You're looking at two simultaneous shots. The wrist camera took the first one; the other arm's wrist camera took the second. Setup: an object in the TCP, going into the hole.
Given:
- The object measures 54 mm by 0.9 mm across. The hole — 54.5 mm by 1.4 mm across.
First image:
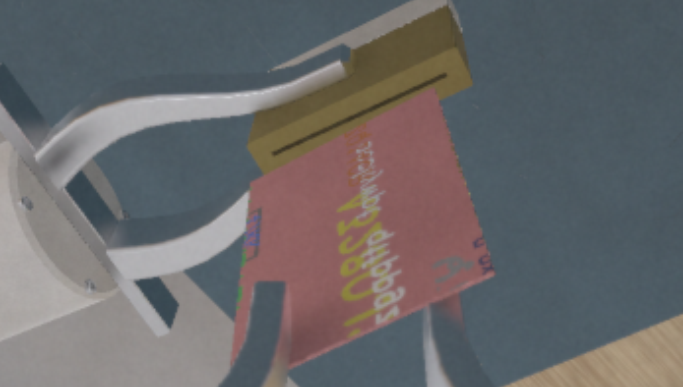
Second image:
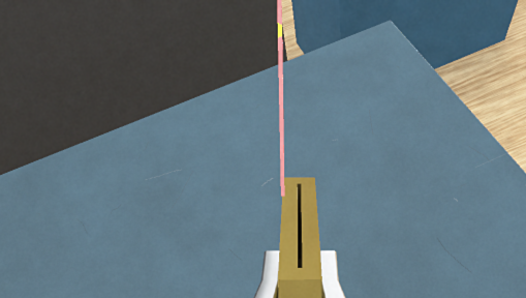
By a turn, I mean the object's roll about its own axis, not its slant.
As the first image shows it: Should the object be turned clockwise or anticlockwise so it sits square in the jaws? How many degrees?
Clockwise, 28°
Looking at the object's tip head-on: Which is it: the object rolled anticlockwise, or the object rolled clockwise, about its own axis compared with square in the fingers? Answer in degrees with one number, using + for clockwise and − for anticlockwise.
28
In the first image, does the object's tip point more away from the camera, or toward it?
Away
